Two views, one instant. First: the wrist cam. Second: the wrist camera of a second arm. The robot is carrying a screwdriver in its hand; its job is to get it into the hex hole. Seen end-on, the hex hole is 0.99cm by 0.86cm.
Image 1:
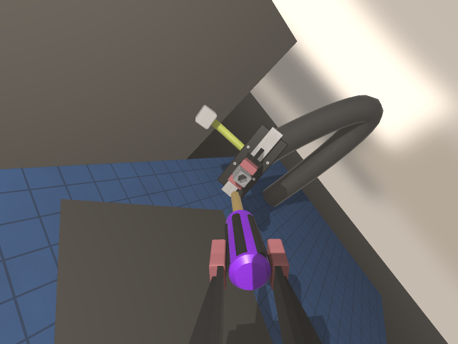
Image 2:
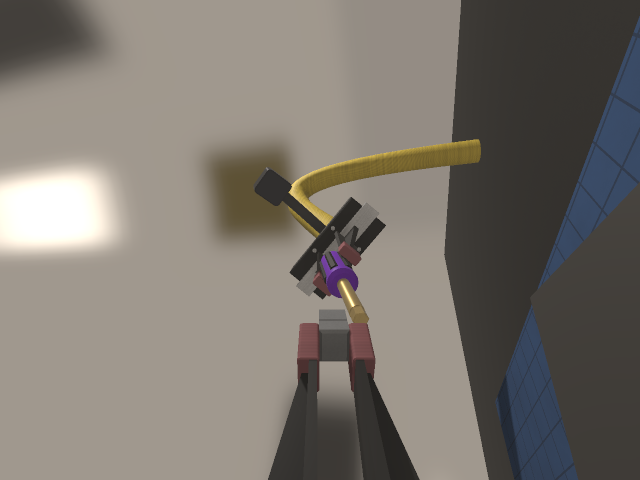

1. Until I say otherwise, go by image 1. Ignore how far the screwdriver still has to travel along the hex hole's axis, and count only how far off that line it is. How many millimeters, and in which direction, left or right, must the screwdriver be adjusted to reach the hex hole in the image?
10.1 mm, right

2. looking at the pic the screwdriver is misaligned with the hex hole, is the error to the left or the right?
to the left

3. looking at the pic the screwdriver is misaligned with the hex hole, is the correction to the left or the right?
to the right

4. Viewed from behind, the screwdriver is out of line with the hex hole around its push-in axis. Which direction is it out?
Counterclockwise

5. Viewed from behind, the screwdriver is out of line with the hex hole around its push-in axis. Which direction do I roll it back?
Clockwise

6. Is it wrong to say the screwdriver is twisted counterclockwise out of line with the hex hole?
No

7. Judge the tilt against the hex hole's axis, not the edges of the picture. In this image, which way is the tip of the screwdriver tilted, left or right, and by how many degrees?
Left, 2 degrees

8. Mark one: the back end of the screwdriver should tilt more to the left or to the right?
left

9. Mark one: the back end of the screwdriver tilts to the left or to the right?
right

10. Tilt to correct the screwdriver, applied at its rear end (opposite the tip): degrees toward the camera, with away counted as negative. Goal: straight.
-4°

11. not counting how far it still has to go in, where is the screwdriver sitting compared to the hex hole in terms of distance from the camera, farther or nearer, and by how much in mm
farther, 12.9 mm

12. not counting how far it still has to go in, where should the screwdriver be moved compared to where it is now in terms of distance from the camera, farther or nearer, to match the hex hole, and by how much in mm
nearer, 12.9 mm

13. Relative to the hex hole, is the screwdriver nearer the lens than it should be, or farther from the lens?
Farther
